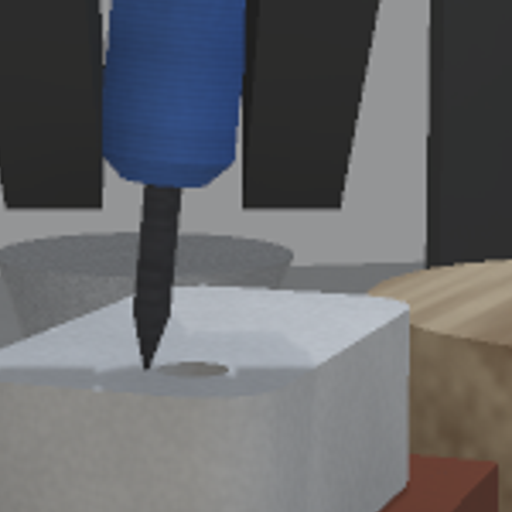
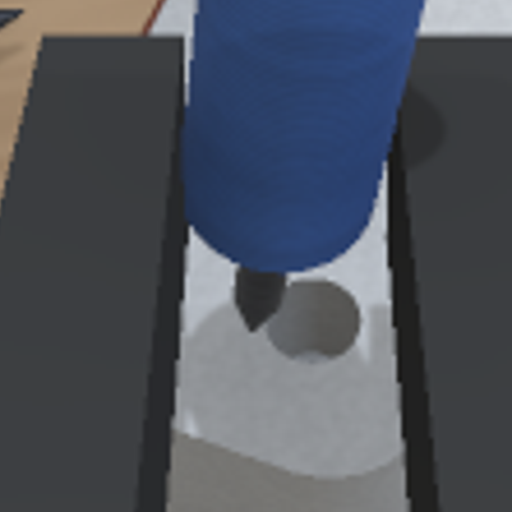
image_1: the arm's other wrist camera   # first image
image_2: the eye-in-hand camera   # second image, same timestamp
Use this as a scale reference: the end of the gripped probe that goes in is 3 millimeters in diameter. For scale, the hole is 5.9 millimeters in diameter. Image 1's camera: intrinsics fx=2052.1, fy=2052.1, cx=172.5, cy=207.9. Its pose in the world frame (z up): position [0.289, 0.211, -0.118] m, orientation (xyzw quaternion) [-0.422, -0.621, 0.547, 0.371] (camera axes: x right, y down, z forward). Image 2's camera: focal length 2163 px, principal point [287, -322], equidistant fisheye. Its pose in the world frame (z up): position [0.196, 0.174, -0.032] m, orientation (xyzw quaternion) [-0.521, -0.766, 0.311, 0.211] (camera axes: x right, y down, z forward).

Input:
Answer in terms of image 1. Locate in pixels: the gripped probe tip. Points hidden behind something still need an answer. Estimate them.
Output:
[146, 369]
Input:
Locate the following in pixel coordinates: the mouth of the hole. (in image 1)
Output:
[192, 369]
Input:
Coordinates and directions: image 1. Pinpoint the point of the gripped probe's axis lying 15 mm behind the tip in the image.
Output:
[163, 182]
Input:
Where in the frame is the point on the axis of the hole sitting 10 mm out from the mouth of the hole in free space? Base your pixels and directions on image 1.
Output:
[192, 245]
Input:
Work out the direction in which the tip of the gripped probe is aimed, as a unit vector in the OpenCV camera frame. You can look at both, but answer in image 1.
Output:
[-0.09, 0.99, 0.12]
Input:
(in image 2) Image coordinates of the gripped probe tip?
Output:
[252, 329]
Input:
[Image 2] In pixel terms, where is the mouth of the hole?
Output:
[312, 320]
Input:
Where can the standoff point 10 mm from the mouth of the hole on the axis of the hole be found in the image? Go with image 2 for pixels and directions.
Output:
[314, 241]
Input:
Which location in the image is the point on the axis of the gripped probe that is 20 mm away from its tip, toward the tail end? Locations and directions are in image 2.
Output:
[282, 159]
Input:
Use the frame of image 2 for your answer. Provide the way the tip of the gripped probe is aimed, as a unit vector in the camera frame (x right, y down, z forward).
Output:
[-0.09, 0.70, 0.71]
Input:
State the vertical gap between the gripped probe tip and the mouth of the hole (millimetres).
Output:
0.2
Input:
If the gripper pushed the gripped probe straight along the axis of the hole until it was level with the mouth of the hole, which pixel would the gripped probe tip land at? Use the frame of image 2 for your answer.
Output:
[252, 331]
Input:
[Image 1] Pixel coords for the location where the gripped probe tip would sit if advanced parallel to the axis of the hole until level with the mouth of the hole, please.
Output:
[146, 371]
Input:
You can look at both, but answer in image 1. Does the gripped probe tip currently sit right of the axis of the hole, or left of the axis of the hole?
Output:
left
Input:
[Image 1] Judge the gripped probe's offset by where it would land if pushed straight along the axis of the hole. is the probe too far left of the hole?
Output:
yes
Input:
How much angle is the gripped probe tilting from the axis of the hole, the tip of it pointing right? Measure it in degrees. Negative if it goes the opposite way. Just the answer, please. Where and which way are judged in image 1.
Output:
-5
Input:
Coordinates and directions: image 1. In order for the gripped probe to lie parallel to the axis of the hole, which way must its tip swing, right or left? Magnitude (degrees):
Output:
5° right
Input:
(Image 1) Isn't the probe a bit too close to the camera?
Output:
Yes
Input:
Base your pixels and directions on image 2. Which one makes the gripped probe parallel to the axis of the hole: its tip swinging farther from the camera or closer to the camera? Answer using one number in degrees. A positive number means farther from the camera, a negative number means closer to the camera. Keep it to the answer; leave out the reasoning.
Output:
0
